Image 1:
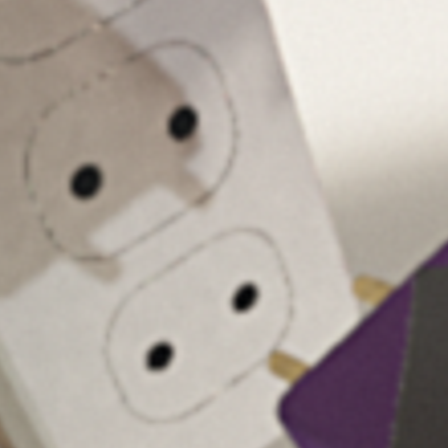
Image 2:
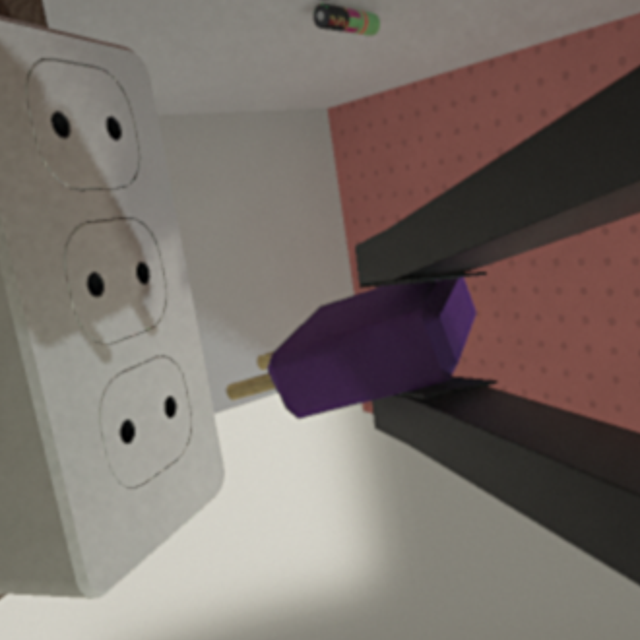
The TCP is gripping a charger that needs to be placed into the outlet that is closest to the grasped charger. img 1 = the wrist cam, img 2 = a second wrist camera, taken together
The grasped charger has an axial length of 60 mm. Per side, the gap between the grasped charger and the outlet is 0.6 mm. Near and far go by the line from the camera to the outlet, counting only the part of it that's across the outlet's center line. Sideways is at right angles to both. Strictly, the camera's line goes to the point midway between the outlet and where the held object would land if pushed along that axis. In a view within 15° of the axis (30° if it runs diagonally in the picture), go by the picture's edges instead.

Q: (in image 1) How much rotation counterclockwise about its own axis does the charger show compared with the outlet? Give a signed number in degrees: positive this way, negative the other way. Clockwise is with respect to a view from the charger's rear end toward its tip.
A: 7.6
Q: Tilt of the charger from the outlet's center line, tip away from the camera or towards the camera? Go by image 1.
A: away
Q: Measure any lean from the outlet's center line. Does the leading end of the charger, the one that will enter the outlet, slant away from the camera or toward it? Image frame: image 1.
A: away
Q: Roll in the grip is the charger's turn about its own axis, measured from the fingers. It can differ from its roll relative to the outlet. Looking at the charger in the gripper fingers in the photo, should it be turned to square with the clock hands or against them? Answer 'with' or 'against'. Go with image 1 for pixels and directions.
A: with
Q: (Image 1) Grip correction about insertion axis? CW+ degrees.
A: +15.6°
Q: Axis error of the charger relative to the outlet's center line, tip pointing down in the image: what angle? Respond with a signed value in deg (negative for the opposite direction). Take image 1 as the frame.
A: 5.2
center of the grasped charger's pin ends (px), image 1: (319, 323)
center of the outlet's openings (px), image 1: (202, 327)
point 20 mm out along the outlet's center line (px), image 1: (268, 376)
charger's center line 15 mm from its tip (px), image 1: (372, 347)
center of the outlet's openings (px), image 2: (150, 418)
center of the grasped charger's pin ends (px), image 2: (245, 377)
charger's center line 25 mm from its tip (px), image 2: (328, 353)
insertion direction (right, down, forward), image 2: [-0.95, 0.07, 0.30]
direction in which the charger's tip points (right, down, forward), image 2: [-0.90, 0.27, 0.33]
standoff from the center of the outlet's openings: 25 mm
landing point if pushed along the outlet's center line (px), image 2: (165, 381)
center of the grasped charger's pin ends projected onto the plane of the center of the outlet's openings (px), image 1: (233, 266)
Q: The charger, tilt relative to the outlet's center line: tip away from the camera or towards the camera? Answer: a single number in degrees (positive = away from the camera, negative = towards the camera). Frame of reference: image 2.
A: 3.4
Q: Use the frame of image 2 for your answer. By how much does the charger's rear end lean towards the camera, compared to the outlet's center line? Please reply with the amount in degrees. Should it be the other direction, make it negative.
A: 3.4
